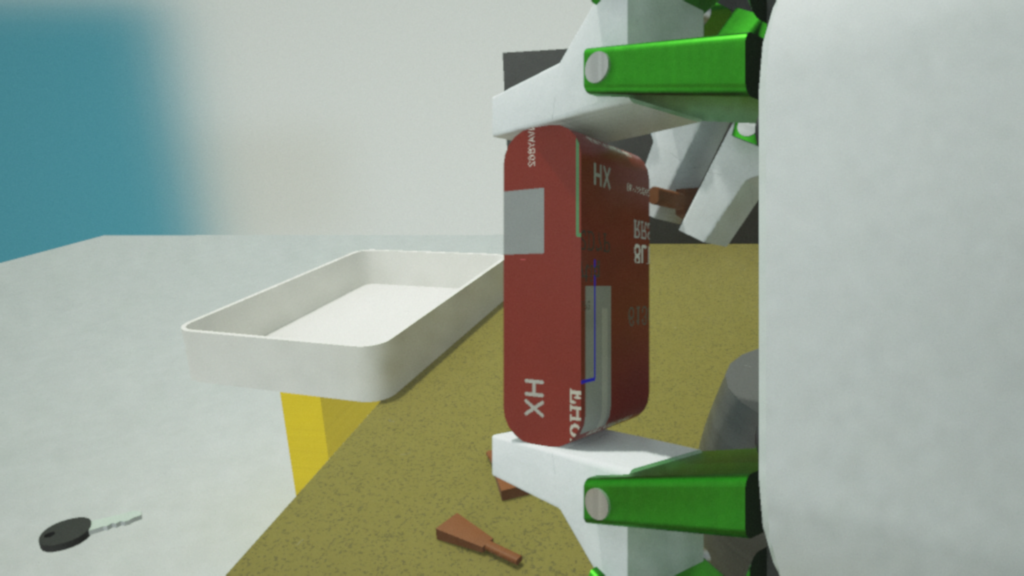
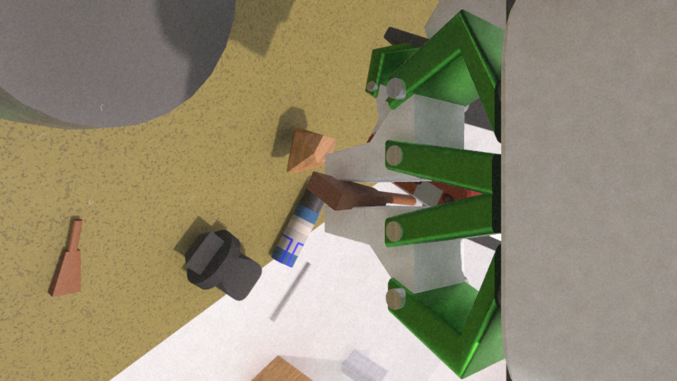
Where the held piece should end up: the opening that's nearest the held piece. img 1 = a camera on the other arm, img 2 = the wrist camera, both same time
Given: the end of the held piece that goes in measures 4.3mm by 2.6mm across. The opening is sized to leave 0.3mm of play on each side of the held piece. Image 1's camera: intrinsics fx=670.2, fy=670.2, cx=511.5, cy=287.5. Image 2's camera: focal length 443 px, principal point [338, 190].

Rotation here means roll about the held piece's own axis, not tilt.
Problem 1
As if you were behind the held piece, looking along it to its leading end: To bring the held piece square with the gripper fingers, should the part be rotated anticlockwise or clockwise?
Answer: Anticlockwise
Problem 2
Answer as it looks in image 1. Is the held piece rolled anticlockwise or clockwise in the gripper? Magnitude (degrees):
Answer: Anticlockwise, 27°
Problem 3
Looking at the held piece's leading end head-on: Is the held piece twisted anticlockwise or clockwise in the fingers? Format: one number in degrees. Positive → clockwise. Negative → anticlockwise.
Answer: -27
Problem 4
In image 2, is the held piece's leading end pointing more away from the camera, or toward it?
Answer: Away
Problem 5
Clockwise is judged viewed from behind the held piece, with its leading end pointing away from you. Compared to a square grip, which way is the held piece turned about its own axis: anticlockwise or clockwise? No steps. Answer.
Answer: Clockwise
